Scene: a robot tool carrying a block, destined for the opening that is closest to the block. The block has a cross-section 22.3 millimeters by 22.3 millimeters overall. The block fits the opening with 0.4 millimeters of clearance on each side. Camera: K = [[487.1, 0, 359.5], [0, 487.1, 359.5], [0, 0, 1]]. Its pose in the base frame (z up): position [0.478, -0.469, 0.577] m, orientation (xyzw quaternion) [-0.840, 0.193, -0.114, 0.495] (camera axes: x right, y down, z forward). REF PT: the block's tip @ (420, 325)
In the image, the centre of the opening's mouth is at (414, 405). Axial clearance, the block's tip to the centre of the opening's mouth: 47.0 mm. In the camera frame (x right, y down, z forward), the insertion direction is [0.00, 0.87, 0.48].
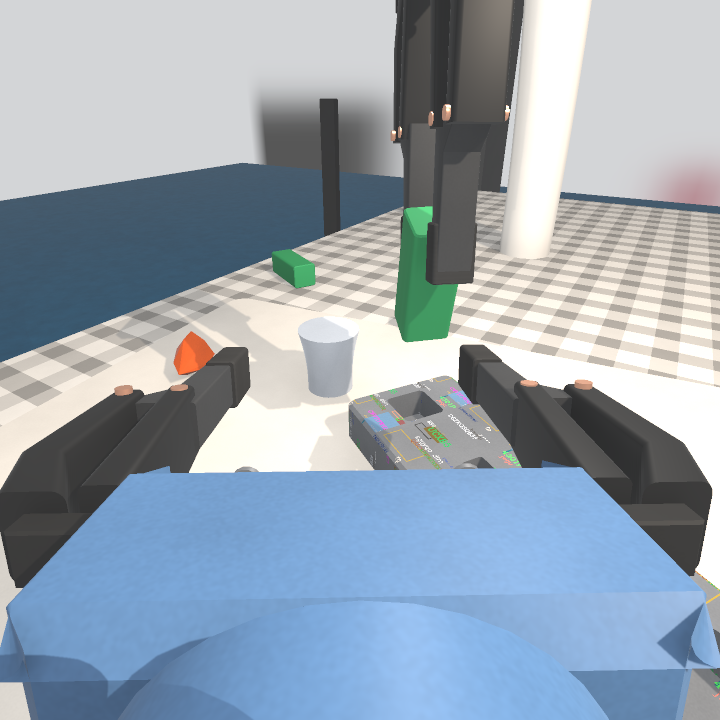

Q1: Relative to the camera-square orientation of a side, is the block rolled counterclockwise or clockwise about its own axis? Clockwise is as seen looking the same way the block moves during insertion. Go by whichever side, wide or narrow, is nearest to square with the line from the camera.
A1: counterclockwise
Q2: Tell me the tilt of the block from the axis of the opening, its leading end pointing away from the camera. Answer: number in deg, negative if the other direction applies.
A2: 17
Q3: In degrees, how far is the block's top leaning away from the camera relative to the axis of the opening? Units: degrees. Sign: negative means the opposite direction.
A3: -17
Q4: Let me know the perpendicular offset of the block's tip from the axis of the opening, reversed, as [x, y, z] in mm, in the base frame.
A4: [-0.2, 0.0, 0.0]
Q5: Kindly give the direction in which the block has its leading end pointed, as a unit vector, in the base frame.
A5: [0.12, 0.28, -0.95]
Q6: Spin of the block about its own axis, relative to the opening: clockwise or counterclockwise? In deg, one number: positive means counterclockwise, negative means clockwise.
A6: -16
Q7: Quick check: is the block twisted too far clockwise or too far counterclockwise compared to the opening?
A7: clockwise
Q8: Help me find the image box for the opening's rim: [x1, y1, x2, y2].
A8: [385, 389, 445, 422]
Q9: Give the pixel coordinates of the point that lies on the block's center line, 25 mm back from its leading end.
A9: (426, 285)
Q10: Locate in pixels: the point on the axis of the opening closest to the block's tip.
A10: (420, 325)
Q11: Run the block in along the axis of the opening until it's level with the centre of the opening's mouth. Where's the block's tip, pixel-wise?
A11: (415, 405)
